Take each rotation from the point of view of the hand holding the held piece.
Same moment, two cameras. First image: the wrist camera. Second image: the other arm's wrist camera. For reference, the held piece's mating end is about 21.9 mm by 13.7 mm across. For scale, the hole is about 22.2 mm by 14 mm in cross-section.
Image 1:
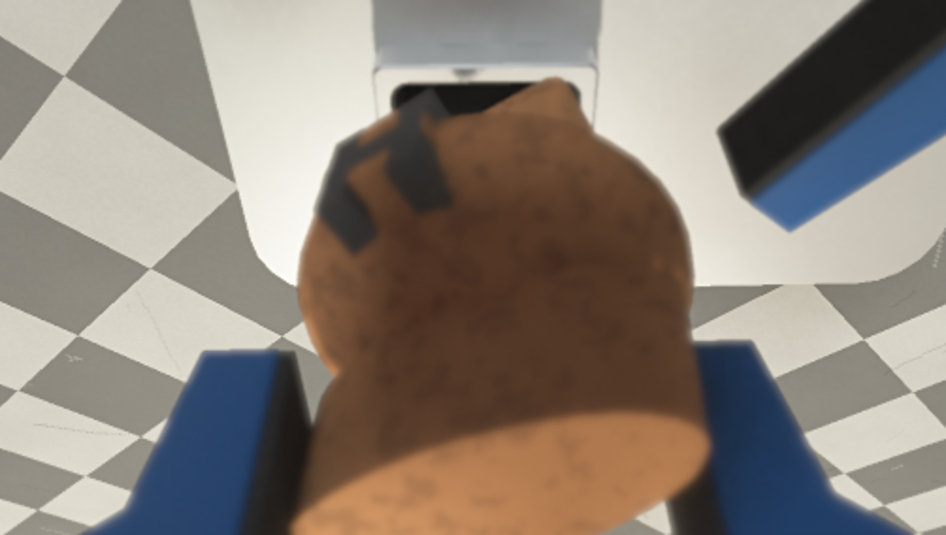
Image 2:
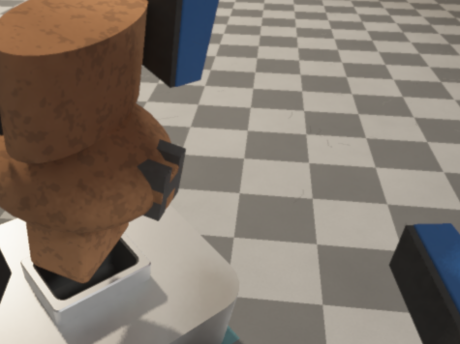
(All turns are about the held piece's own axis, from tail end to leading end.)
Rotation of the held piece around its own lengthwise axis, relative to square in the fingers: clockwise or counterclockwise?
Counterclockwise
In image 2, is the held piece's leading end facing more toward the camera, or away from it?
Away
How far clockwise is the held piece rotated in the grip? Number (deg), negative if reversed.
-31
